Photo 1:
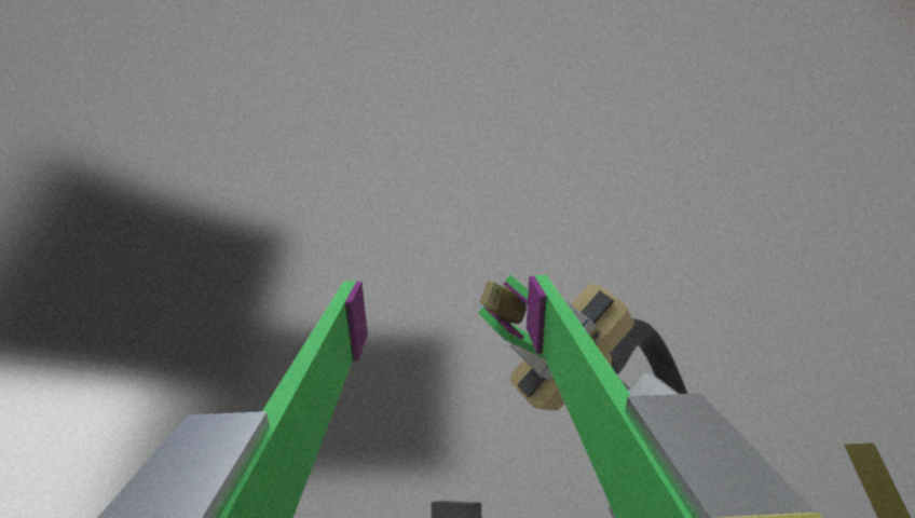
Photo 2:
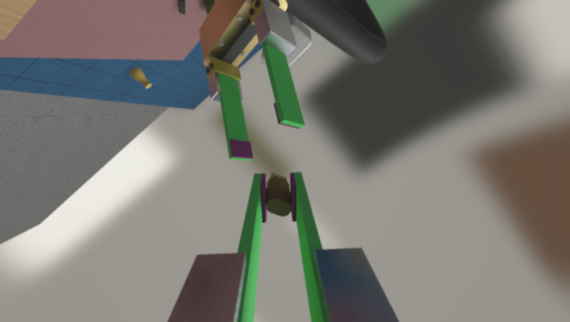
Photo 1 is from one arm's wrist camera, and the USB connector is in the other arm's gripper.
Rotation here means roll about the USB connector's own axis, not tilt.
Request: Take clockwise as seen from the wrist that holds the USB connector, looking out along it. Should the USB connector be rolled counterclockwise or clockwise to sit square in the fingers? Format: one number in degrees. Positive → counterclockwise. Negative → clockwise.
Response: 25

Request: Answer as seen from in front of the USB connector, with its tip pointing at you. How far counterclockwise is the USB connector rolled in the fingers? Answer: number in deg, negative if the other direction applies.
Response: 25

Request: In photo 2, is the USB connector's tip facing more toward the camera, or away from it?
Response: Away

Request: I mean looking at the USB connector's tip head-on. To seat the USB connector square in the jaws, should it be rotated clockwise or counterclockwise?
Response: Clockwise

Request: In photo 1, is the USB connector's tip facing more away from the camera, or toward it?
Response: Toward
